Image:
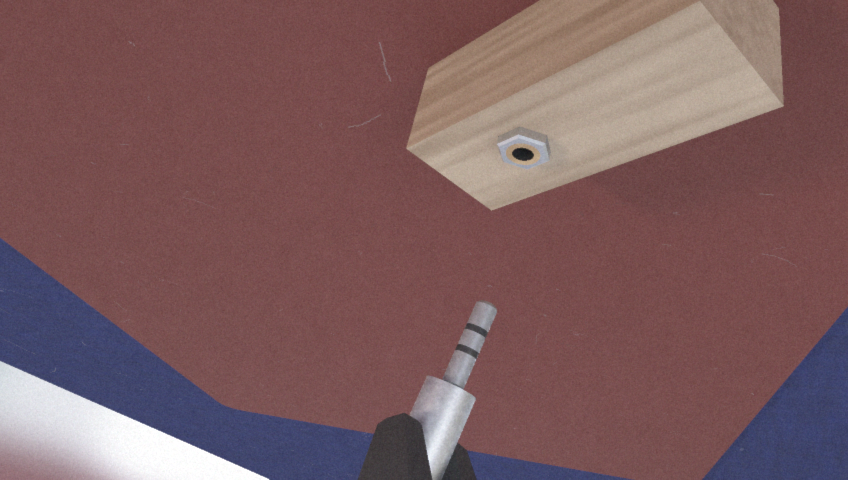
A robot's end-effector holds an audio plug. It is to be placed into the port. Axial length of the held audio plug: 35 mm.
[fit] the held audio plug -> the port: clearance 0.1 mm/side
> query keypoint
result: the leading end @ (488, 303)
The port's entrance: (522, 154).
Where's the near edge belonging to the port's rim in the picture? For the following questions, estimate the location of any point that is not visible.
(524, 147)

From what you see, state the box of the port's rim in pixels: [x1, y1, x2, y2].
[512, 147, 533, 160]

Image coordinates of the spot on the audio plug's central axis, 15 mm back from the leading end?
(448, 393)

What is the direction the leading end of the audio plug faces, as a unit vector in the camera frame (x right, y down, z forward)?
[0.42, -0.86, 0.28]

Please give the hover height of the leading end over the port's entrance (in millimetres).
28.4 mm

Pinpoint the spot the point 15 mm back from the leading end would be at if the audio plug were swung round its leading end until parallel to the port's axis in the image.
(471, 397)

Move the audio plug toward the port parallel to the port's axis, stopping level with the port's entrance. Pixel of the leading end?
(514, 156)

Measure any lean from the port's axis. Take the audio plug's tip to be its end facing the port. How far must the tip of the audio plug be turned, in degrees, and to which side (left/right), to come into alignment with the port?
13 degrees, left

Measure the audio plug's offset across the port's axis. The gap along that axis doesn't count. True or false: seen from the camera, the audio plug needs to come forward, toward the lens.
True

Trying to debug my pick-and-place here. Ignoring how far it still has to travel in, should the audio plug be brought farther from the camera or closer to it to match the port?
Closer

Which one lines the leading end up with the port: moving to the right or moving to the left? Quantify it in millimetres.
Right, 1.3 mm

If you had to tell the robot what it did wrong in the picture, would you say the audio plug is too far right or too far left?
I'd say it's too far left.

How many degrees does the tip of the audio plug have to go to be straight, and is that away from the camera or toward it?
10°, away from the camera

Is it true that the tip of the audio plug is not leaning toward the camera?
No
